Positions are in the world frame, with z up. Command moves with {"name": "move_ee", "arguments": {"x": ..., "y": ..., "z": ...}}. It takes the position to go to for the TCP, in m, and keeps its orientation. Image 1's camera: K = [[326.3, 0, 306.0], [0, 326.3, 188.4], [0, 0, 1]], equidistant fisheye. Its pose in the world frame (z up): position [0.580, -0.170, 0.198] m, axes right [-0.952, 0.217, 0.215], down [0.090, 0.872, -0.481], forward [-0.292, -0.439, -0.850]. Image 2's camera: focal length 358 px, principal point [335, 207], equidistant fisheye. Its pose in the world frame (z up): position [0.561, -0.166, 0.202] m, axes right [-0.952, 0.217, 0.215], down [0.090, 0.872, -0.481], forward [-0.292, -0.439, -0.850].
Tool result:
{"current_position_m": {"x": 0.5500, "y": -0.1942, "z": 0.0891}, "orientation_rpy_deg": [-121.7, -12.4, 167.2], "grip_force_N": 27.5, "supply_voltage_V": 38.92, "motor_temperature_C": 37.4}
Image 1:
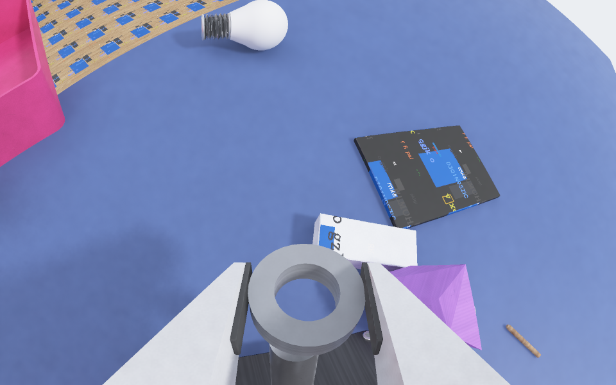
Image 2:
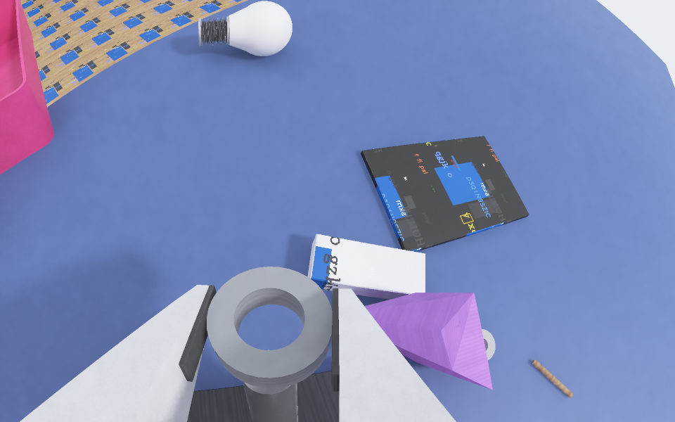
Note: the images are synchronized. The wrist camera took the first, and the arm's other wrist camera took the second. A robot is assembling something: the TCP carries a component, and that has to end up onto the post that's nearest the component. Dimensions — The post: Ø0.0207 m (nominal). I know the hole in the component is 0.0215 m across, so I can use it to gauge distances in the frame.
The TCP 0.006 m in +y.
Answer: {"name": "move_ee", "arguments": {"x": 0.5500, "y": -0.1882, "z": 0.0891}}
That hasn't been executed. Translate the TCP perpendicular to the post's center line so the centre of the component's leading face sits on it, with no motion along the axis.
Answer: {"name": "move_ee", "arguments": {"x": 0.5522, "y": -0.1955, "z": 0.0883}}
